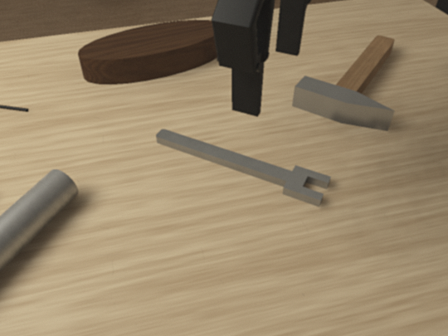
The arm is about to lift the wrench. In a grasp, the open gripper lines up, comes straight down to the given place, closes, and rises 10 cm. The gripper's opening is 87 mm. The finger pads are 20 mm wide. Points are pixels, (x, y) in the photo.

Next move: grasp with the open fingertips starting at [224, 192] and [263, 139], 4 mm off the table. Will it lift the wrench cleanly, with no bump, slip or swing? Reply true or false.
true
